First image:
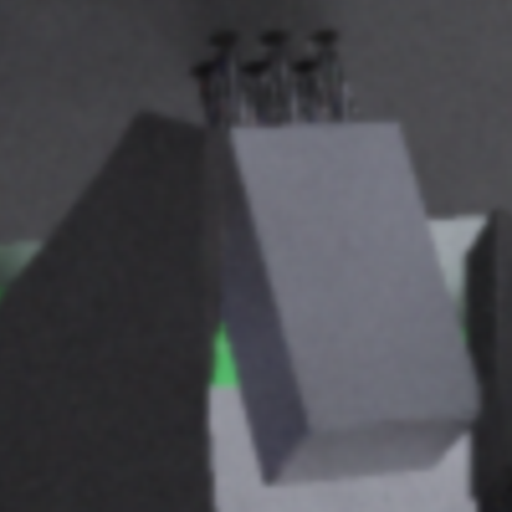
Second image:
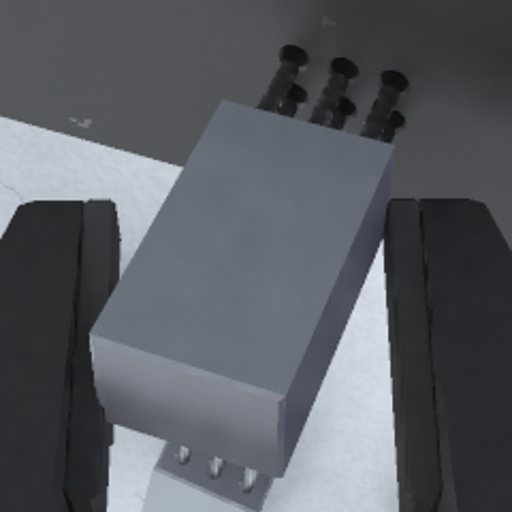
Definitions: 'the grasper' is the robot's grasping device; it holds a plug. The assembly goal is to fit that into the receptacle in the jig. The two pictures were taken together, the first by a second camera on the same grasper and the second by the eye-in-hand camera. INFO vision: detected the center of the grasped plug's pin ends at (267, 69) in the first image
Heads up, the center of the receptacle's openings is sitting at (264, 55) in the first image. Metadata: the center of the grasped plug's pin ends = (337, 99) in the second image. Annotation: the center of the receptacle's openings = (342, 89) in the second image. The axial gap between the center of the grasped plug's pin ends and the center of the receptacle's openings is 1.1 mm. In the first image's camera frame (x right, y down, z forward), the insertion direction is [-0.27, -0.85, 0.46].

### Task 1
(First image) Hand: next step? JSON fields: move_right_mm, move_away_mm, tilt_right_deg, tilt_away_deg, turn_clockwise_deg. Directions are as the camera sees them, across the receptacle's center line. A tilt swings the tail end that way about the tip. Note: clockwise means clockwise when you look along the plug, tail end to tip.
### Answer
{"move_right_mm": 0.0, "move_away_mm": 0.0, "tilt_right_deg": 0, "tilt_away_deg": 0, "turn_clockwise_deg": 0}

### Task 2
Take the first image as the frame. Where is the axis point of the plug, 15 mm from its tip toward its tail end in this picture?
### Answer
(325, 275)

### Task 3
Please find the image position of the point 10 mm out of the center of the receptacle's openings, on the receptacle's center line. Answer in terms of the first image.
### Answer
(302, 188)

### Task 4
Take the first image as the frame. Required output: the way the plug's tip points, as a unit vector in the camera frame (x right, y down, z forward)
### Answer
[-0.26, -0.85, 0.45]

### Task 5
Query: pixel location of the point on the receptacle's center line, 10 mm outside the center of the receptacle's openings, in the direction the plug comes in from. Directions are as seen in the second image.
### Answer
(293, 190)

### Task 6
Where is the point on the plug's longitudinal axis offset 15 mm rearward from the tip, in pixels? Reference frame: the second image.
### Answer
(260, 258)

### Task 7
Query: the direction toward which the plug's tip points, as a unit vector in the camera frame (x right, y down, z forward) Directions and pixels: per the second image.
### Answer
[0.36, -0.67, 0.65]

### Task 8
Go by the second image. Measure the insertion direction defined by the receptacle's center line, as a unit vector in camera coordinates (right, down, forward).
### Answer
[0.36, -0.67, 0.65]

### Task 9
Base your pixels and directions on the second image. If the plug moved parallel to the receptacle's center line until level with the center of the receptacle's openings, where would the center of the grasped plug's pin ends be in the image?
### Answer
(342, 89)

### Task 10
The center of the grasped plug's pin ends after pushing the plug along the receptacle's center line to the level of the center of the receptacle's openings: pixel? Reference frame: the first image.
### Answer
(263, 55)
